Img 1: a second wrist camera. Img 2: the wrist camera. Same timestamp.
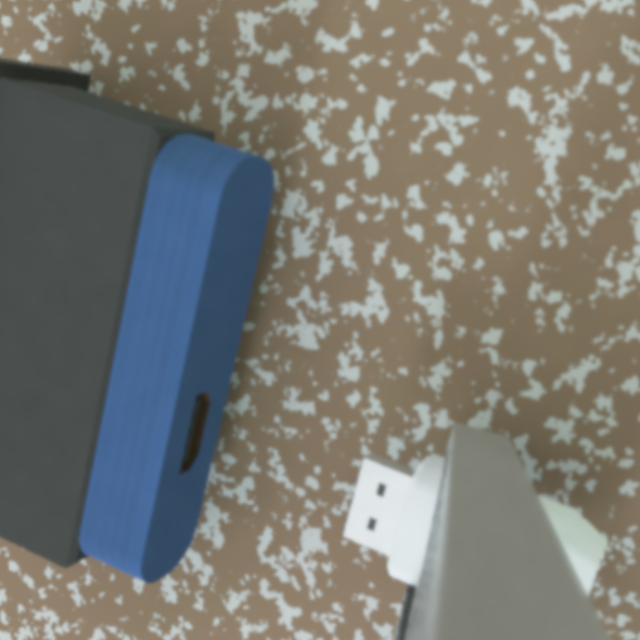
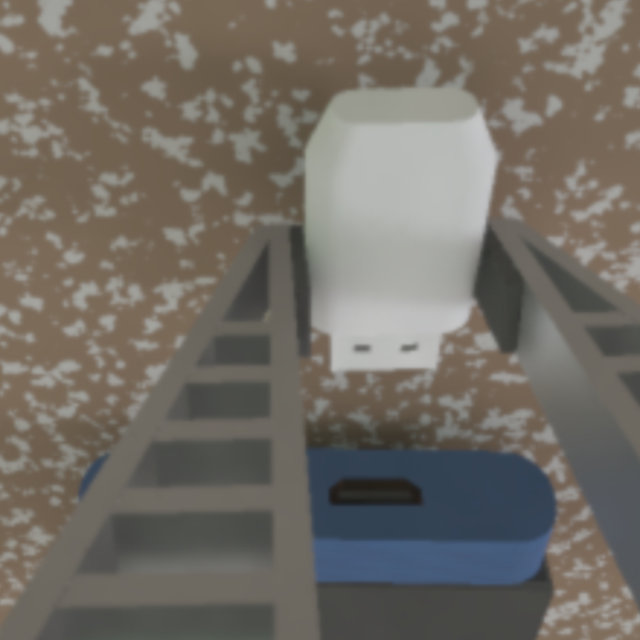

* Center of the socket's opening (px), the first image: (196, 432)
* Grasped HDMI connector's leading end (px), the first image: (358, 492)
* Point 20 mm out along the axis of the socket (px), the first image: (300, 475)
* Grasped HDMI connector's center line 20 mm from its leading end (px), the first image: (472, 539)
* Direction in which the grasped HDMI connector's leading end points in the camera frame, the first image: [-0.91, -0.33, 0.24]
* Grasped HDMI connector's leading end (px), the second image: (381, 357)
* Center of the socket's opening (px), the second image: (375, 491)
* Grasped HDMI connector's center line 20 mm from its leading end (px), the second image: (391, 244)
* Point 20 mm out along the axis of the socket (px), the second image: (382, 411)
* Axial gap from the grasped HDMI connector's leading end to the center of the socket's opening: 29.7 mm
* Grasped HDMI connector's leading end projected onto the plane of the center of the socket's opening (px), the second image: (371, 483)
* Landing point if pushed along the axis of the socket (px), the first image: (201, 427)
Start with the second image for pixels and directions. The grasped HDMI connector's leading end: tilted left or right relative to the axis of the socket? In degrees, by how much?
0°
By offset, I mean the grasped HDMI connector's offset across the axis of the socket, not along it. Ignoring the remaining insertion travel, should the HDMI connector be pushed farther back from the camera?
No.
